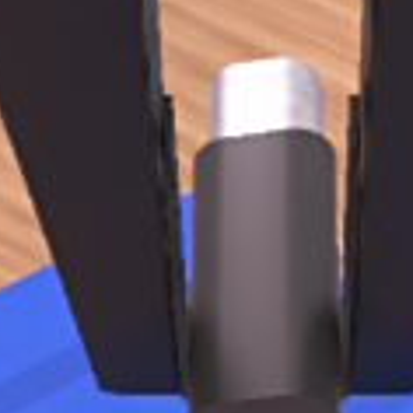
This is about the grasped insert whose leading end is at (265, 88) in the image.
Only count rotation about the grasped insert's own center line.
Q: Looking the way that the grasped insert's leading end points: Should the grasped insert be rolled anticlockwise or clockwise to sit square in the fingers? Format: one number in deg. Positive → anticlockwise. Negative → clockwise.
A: -12.4

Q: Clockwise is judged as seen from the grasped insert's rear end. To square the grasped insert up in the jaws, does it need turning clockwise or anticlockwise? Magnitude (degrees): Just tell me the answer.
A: clockwise, 12.4°

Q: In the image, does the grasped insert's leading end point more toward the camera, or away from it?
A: away

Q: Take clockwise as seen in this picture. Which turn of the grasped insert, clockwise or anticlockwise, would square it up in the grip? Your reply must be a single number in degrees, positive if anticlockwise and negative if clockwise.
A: -12.4
